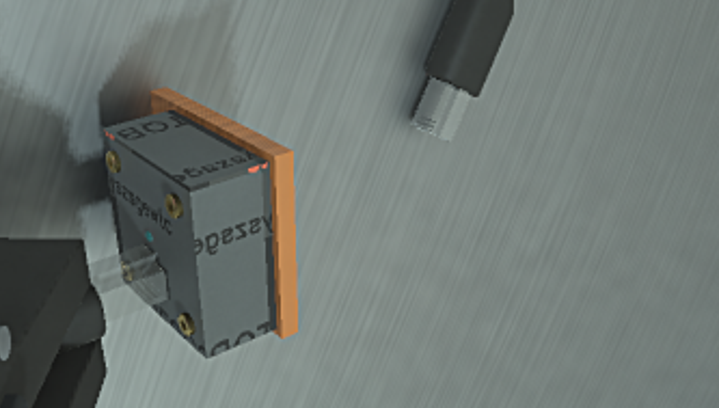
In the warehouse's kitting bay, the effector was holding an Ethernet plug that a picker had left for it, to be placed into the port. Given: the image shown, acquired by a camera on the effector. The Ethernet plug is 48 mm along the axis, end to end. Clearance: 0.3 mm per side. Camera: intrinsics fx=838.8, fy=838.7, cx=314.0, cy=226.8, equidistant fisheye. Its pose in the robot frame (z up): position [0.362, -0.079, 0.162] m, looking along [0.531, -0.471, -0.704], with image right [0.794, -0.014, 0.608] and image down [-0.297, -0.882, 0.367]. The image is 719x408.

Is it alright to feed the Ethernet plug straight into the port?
Yes. It's lined up and straight, so guide it straight in.

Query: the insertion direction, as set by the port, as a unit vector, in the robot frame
[1.00, 0.00, 0.00]

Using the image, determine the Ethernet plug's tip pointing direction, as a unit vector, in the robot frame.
[1.00, 0.00, 0.00]

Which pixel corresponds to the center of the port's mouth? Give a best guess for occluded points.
[154, 273]

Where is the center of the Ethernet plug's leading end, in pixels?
[153, 272]

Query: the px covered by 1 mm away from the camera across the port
1.7

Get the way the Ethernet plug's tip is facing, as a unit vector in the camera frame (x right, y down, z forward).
[0.79, -0.30, 0.53]

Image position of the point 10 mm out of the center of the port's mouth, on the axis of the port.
[110, 289]

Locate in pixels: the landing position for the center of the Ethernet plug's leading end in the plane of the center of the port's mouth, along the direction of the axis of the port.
[154, 272]
